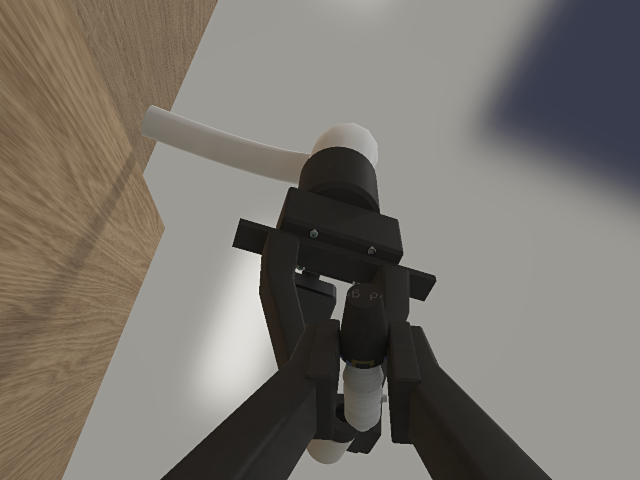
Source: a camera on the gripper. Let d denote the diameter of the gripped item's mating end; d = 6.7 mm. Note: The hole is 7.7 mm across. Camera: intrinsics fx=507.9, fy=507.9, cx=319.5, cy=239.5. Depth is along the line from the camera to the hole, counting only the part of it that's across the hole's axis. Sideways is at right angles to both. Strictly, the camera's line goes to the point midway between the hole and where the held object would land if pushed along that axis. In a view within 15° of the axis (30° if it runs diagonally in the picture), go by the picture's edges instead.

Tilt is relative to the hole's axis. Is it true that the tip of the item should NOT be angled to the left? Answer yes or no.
no
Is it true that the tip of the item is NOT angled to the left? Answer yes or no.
yes
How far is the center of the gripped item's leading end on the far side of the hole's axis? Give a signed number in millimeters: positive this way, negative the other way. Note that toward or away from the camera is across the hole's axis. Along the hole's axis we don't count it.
-6
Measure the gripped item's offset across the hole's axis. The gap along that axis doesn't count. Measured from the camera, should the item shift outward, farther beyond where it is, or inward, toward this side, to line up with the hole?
Outward
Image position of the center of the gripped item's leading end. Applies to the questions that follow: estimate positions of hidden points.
(362, 422)
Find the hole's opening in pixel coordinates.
(344, 412)
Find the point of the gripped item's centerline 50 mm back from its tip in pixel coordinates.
(363, 322)
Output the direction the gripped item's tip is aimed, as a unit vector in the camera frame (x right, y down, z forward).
[0.04, 0.78, 0.62]
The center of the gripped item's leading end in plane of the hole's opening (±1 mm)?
no
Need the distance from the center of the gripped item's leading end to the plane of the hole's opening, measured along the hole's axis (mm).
10 mm
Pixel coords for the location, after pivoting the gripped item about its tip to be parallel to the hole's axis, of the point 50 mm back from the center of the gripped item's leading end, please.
(425, 330)
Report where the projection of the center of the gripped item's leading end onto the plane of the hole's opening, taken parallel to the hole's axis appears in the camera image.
(352, 437)
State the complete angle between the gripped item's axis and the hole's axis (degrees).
20°
